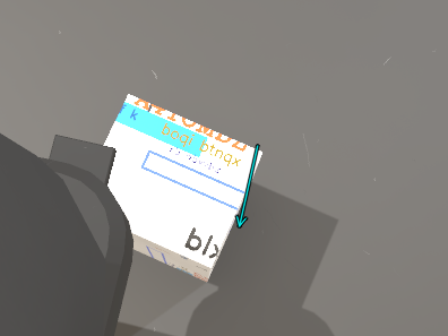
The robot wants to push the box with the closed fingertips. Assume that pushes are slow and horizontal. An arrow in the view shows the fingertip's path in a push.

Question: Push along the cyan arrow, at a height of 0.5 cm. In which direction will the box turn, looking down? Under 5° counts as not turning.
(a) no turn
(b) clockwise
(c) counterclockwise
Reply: b
